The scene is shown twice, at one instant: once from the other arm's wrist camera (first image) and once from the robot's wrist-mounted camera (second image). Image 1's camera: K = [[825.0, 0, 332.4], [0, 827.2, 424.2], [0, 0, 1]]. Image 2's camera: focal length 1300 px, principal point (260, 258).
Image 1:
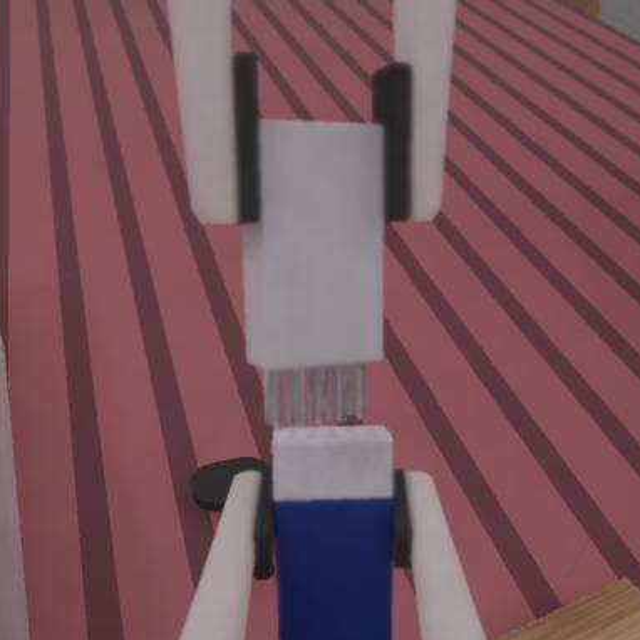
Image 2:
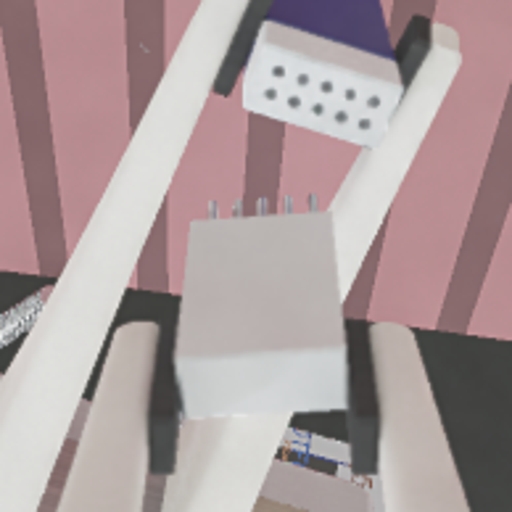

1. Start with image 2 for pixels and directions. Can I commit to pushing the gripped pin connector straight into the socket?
No. Roll the gripped pin connector 23 degrees clockwise, as seen from its tail end. Move the gripped pin connector 6.5 mm right and 10.3 mm towards the camera. Then guide it straight in.
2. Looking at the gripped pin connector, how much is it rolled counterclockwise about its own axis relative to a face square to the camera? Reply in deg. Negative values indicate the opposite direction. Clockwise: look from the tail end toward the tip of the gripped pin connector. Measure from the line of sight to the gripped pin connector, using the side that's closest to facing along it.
5
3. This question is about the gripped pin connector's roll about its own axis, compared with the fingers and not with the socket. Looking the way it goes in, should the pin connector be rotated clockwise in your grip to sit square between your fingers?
Yes
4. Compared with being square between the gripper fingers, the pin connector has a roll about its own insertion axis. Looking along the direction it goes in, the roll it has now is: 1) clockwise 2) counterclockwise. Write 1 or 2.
2
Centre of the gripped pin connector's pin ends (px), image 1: (316, 421)
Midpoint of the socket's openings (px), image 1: (331, 432)
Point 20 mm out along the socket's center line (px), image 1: (329, 273)
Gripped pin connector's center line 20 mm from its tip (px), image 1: (312, 237)
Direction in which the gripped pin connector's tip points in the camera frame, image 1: [0.01, 0.97, 0.23]
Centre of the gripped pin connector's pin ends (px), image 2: (263, 212)
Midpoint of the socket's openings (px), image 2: (322, 98)
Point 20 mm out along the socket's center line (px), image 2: (331, 183)
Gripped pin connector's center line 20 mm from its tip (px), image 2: (263, 313)
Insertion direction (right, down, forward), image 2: [0.00, -0.48, 0.88]
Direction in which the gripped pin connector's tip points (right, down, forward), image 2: [0.00, -0.48, 0.88]
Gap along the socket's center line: 4.4 mm
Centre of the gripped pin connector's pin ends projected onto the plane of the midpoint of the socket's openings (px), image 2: (263, 193)
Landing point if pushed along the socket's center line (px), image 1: (316, 459)
